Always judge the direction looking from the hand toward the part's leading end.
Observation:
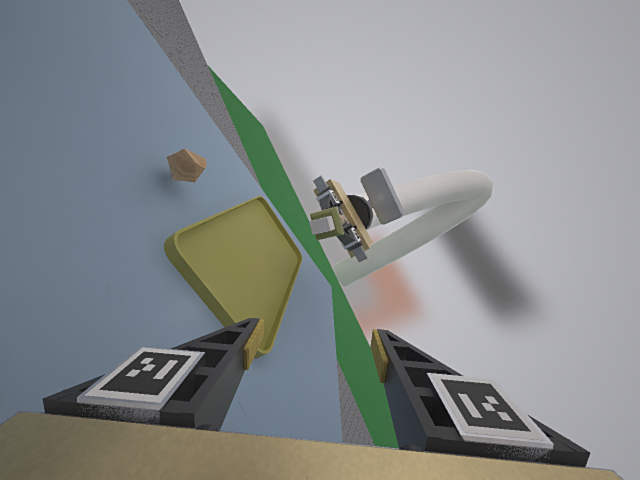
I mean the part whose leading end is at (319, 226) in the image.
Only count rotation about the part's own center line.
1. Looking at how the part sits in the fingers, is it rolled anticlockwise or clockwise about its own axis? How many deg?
anticlockwise, 16°
